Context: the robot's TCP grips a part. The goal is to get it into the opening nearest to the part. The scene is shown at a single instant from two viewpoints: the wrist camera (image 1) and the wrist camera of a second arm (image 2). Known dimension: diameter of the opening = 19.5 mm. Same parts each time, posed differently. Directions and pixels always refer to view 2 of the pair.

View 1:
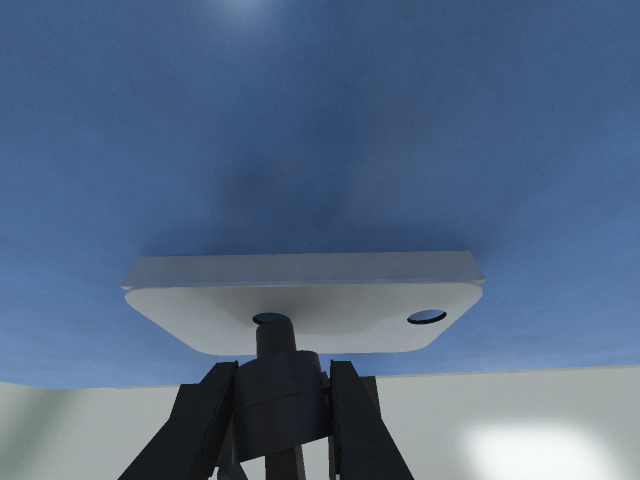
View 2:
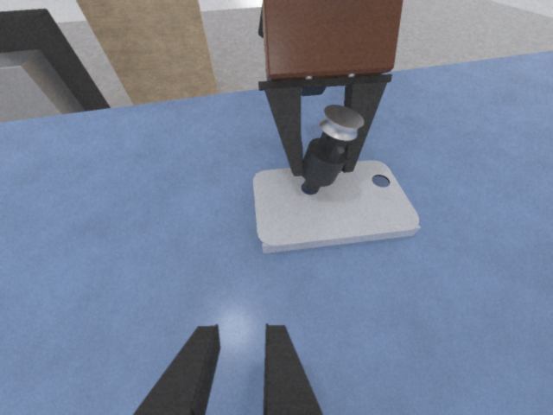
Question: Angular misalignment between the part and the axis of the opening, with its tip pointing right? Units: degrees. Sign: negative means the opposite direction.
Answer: -11
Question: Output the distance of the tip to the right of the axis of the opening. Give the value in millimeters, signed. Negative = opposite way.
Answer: 1.8
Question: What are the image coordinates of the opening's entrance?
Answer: (309, 188)

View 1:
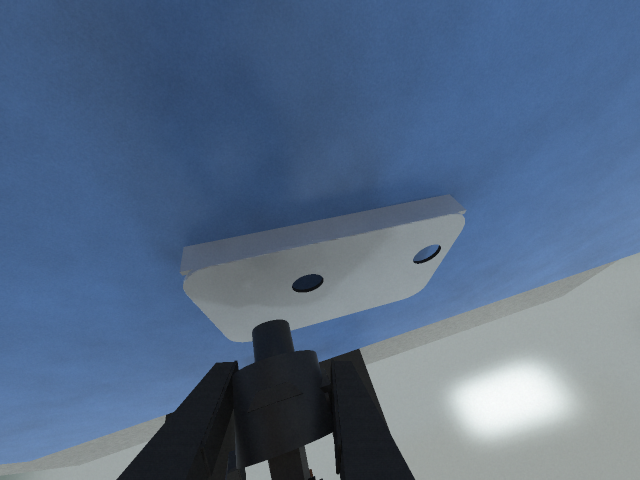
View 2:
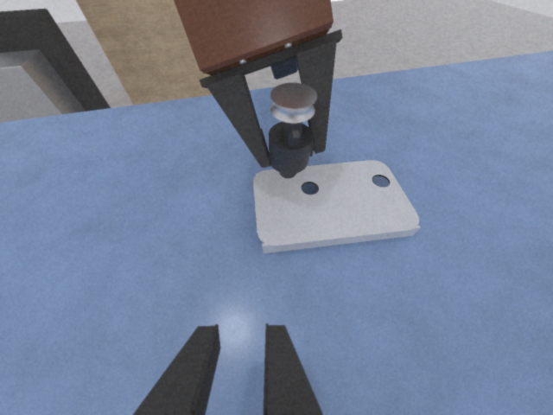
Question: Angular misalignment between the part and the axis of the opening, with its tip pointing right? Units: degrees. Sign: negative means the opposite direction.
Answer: -2
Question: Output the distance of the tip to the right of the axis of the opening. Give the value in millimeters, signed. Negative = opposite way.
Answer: -24.8
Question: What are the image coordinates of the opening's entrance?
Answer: (309, 188)

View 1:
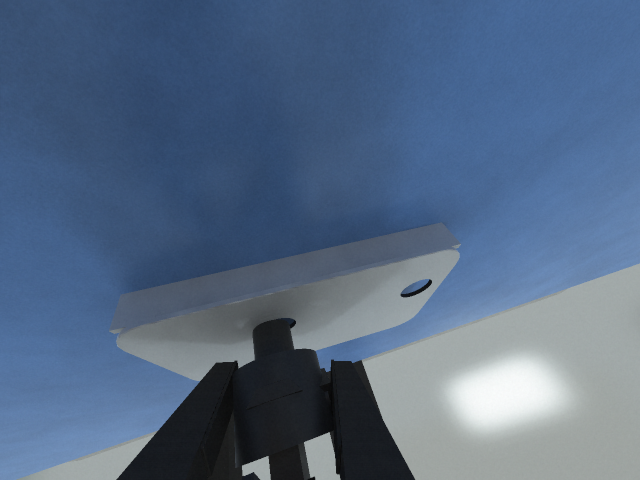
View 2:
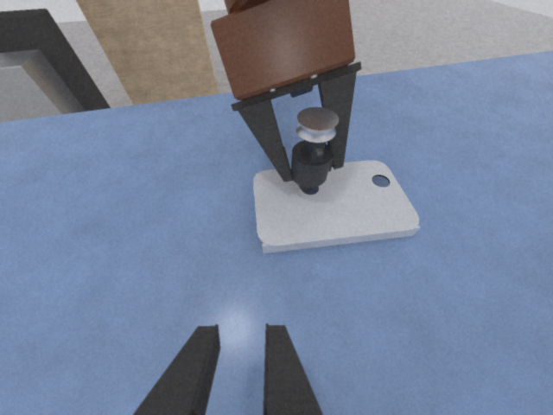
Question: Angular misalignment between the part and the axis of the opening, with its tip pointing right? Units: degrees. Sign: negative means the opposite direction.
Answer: -1
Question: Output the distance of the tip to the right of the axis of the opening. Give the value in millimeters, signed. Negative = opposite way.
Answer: -3.8
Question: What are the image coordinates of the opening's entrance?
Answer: (309, 188)

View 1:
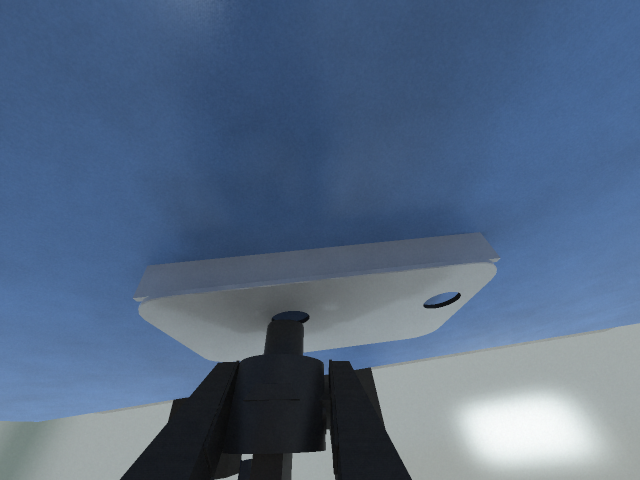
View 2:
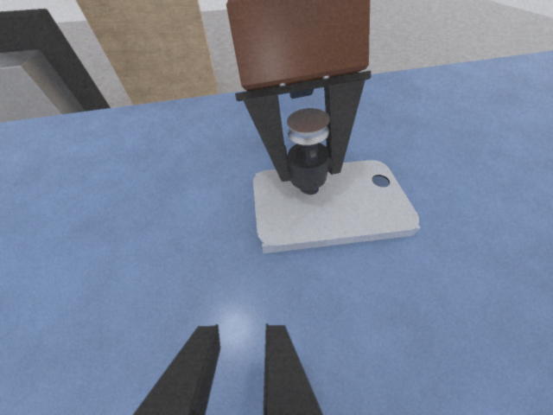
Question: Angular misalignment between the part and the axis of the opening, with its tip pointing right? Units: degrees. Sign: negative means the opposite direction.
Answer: 6
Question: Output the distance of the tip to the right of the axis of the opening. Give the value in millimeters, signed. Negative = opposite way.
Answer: -2.0
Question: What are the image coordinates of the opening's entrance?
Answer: (309, 188)
